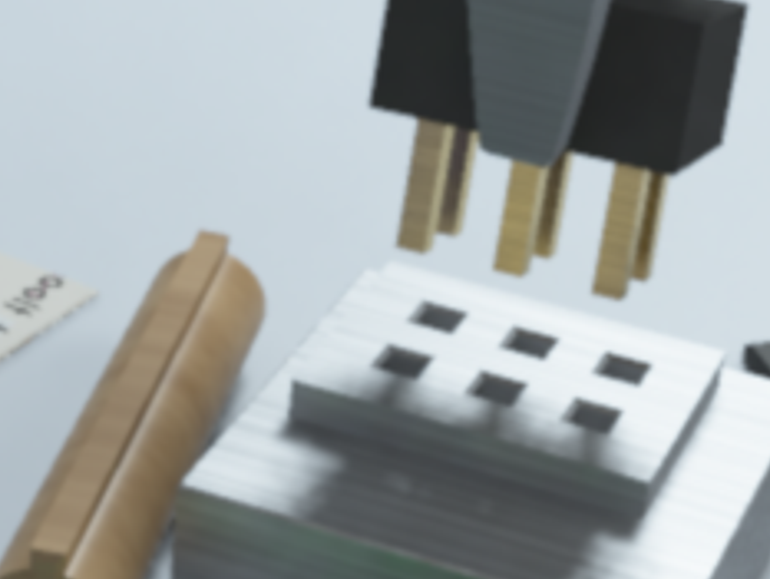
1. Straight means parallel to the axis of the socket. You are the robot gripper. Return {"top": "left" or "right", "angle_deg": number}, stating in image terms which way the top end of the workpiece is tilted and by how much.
{"top": "right", "angle_deg": 2.6}

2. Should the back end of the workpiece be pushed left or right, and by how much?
Left, 2.6°

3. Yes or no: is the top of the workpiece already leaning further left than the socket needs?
no

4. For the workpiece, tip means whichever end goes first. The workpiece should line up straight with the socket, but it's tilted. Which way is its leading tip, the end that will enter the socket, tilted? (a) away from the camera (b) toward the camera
b

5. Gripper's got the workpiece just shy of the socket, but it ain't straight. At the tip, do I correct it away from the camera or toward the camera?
Away

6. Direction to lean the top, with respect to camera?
Toward the camera.
